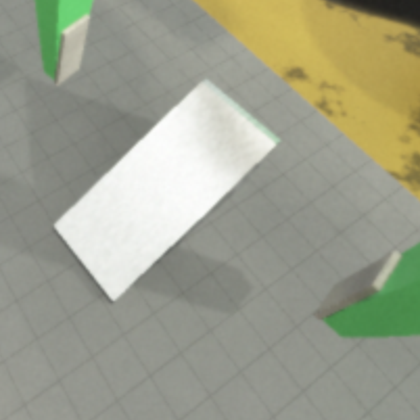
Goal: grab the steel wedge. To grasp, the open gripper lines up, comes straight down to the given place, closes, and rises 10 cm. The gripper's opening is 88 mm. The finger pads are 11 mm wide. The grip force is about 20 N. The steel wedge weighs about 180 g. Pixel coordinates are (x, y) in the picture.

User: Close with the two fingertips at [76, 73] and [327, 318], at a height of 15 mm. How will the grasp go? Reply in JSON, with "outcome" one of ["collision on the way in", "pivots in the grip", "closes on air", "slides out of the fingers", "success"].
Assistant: {"outcome": "success"}
